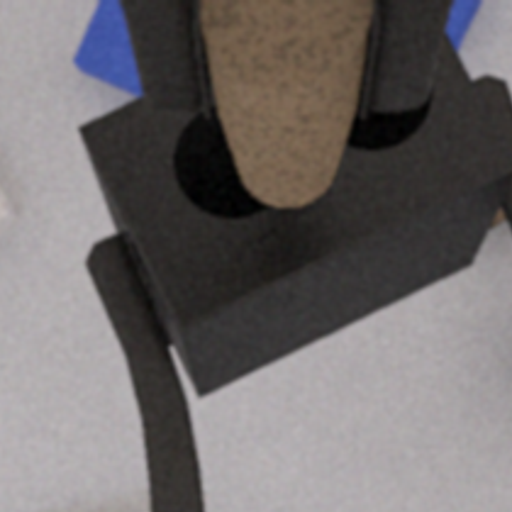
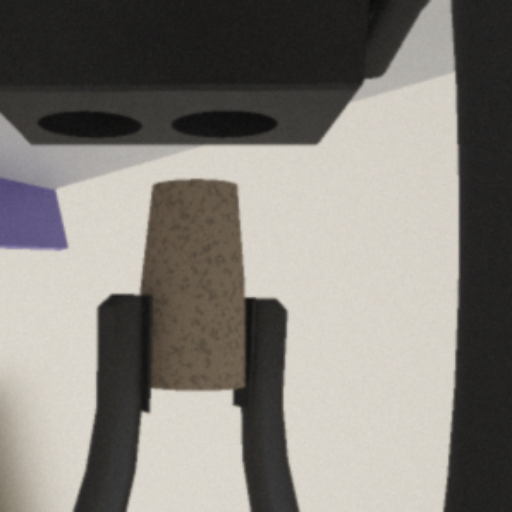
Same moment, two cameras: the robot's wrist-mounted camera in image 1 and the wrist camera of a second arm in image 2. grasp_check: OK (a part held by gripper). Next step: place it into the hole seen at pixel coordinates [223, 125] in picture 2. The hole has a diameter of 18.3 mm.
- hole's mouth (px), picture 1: (233, 160)
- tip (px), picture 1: (287, 159)
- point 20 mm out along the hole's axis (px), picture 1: (226, 84)
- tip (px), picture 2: (194, 186)
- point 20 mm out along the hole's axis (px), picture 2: (219, 244)
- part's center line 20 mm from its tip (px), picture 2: (192, 310)
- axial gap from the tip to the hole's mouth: 11.6 mm
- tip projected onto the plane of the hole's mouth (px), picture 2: (197, 111)
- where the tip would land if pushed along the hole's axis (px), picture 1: (287, 197)
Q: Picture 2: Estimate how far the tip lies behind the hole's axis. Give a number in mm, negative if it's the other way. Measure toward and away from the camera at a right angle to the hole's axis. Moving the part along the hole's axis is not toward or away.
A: -8.9
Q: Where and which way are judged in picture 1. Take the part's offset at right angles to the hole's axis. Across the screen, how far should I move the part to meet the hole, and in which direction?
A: 7.8 mm to the left
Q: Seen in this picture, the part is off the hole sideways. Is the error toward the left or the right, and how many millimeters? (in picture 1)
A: Toward the right, 7.8 mm
